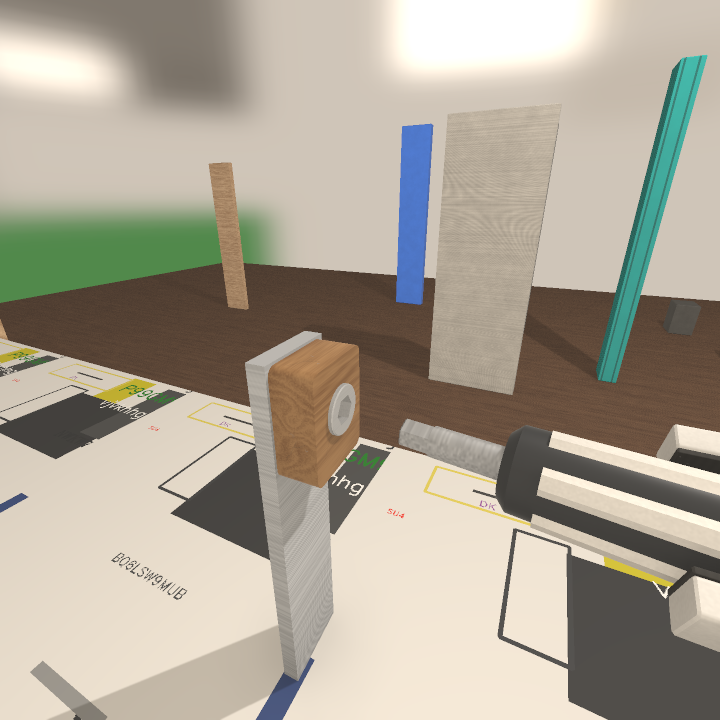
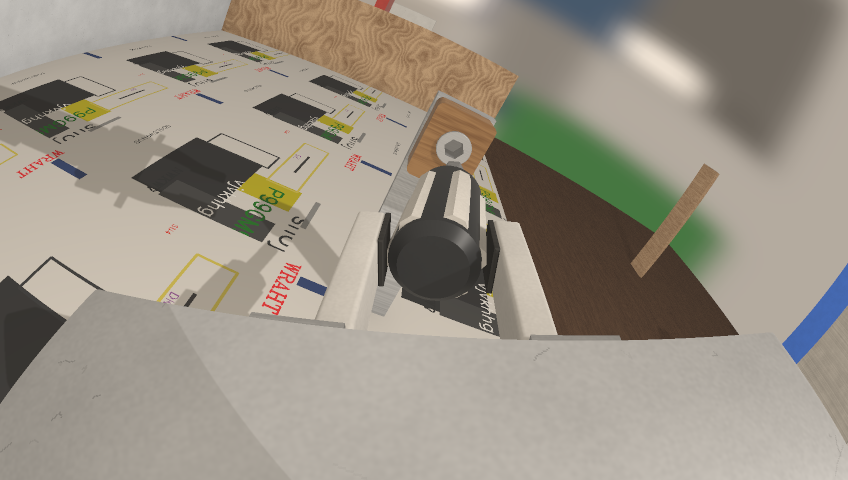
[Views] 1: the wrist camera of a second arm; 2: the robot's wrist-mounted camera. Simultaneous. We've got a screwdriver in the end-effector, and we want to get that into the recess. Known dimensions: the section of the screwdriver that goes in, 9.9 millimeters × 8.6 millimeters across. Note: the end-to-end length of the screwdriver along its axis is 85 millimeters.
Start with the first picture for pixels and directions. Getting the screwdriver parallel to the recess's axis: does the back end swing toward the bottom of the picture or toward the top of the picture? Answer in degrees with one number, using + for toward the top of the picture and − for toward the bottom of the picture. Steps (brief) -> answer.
Tip at (404, 431)
50 mm back along its center line: (576, 487)
If it were straight, that would be at (576, 472)
The difference has a component of 14.0 px toward the bottom of the picture
At about 3.78 px/mm, that's 14.0 / 3.78 = 3.7 mm
Its back end leans asin(3.7 / 50) = 4° that way, so its tip points toward the top of the picture
So: +4

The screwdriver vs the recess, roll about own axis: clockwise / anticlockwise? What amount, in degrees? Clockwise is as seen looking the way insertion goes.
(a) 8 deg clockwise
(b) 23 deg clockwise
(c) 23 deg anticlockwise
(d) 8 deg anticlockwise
c

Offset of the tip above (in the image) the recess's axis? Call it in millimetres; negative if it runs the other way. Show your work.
Tip at (404, 431), recess at (344, 409)
Gap along the axis ≈ 21.5 mm
Pushed straight in, it lands at (344, 418)
Its miss has a component of 7.8 px toward the bottom of the picture
Scale that way ≈ 2.91 px/mm
Offset = 7.8 / 2.91 = 2.7 mm
So: -2.7

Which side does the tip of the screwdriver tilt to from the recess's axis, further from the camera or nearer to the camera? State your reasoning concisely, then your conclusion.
If it were straight, the screwdriver would be seen about 76° from end-on
It's seen about 69° from end-on
Its back end leans 76 - 69 = 7° nearer to the camera, so its tip points further from the camera
So: further

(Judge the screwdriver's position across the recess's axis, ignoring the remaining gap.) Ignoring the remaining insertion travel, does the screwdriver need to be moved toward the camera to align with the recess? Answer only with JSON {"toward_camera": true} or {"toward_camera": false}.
{"toward_camera": true}
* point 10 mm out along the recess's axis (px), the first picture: (371, 416)
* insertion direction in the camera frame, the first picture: [-0.91, -0.15, 0.38]
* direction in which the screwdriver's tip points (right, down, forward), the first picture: [-0.84, -0.20, 0.50]
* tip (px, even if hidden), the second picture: (453, 169)
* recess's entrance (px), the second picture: (454, 149)
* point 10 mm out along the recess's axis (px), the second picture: (455, 155)
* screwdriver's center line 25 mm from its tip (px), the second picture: (449, 188)
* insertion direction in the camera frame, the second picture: [0.01, -0.53, 0.85]
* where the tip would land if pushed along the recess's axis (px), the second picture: (451, 154)
